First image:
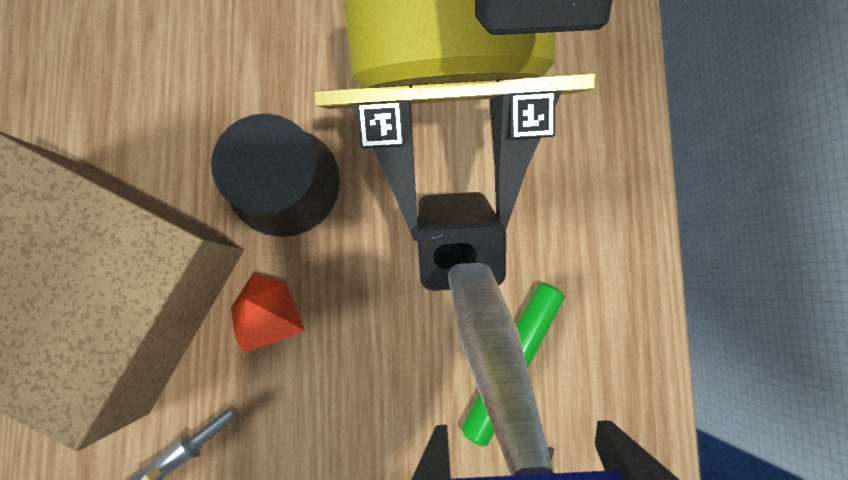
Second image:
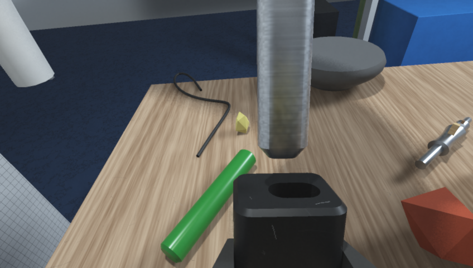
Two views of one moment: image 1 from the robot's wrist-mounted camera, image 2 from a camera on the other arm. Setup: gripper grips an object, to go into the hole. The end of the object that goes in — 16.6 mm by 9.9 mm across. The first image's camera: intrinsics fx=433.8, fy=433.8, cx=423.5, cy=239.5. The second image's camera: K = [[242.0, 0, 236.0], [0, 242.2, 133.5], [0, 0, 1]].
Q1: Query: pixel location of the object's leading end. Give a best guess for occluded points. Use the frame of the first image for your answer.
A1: [468, 271]

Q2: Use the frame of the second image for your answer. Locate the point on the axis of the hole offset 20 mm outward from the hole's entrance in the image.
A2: [296, 133]

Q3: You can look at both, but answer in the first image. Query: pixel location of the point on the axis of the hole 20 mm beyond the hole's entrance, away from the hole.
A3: [459, 276]

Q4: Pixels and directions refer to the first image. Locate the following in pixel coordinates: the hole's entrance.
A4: [455, 256]

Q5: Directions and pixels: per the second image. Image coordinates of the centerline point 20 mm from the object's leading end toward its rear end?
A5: [283, 96]

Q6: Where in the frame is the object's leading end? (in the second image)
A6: [282, 155]

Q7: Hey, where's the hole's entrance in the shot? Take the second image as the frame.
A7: [293, 189]

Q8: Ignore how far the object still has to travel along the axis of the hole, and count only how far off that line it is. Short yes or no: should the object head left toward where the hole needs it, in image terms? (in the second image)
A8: No

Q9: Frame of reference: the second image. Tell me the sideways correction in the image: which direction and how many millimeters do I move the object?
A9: Right, 4 mm

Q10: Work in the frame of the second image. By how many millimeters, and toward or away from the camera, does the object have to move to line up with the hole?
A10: 1 mm toward the camera.

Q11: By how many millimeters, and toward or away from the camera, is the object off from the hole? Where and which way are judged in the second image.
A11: 1 mm away from the camera.

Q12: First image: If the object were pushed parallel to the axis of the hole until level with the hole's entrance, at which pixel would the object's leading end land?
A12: [465, 259]

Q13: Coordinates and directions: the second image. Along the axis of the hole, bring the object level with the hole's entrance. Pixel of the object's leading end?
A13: [280, 187]
